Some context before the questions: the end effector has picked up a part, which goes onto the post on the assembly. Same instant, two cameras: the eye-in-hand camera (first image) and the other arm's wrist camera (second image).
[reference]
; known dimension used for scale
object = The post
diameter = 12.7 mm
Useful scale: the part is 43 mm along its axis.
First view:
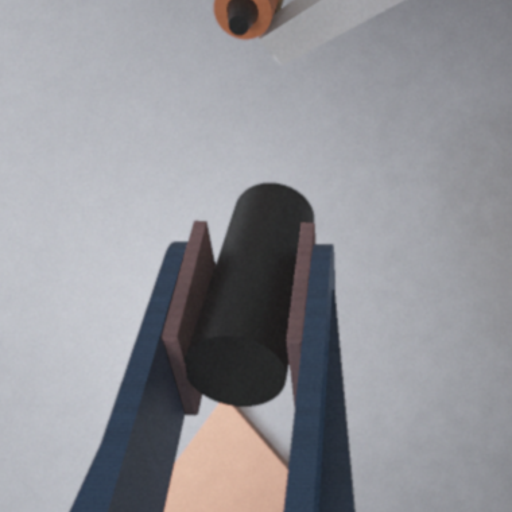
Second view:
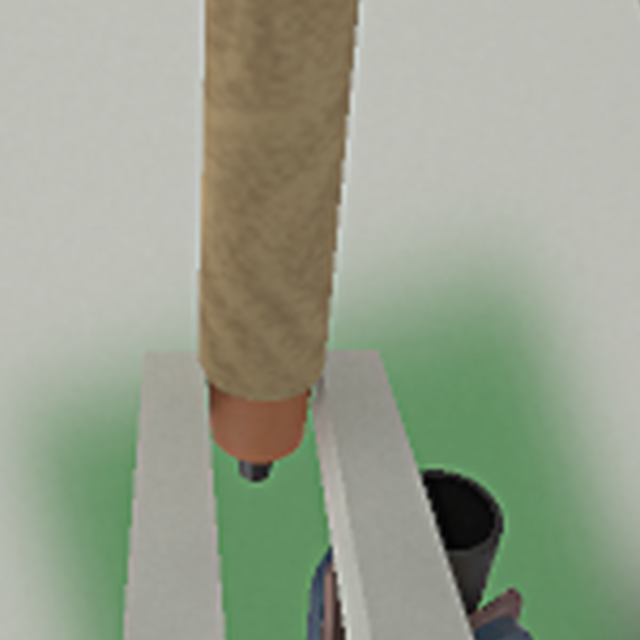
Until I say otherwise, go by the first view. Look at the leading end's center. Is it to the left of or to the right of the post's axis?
Right

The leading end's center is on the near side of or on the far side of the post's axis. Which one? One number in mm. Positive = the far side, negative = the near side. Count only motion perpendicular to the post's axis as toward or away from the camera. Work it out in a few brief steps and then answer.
The first view: leading end at (274, 216), post at (238, 26)
The second view: leading end at (446, 511), post at (254, 470)
Let g be the gap along the axis, d the offset away from the first view's camera, and s the offset to the right in the first view
s ≈ 14.0 mm
In the first view it looks 31.4 mm out along the axis: 0.39 g + 0.91 d - 0.11 s = 31.4
In the second view it looks 3.7 mm out along the axis: 0.69 g - 0.59 d + 0.41 s = 3.7
Solving: g = 20.5 mm, d = 27.4 mm
Answer: 27.4

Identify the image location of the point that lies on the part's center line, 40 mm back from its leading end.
(238, 361)

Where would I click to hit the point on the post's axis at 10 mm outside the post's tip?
(231, 47)

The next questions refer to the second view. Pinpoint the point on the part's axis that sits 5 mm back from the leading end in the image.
(440, 534)

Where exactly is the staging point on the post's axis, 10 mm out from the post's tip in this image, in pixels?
(251, 525)

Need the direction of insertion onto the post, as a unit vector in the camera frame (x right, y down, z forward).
[-0.01, -0.82, -0.58]

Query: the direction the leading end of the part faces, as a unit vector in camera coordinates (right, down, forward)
[0.04, -0.79, -0.61]

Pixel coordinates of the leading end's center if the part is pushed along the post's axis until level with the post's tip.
(465, 407)

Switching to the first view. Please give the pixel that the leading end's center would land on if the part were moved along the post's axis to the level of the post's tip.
(282, 162)
